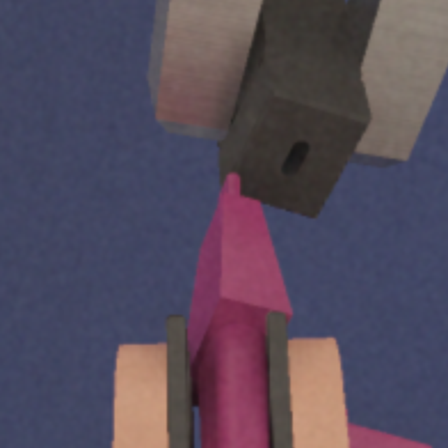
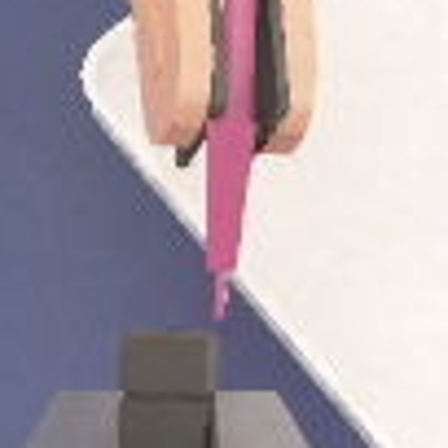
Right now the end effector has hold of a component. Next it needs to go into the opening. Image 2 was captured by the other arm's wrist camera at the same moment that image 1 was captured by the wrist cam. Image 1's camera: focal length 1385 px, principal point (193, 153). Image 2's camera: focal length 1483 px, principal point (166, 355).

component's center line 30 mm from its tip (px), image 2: (237, 48)
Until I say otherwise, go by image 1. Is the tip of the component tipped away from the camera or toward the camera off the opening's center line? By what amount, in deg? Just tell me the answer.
away, 1.8 degrees
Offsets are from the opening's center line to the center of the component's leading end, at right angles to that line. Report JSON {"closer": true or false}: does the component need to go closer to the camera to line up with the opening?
{"closer": true}
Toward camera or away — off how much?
1 mm away from the camera.
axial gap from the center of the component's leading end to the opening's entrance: 2 mm
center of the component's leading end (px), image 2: (218, 317)
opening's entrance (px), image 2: (170, 332)
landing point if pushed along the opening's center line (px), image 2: (218, 333)
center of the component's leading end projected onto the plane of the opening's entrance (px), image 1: (227, 175)
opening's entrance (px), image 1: (295, 158)
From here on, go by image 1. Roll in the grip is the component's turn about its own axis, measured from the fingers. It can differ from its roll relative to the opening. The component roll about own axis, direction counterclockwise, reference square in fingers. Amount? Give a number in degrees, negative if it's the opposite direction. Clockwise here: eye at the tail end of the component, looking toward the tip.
-19.7
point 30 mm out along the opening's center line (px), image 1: (331, 414)
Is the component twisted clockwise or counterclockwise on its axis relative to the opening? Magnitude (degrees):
counterclockwise, 3.6 degrees
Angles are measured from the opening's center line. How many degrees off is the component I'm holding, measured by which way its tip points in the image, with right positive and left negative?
1.7°
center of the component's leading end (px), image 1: (228, 188)
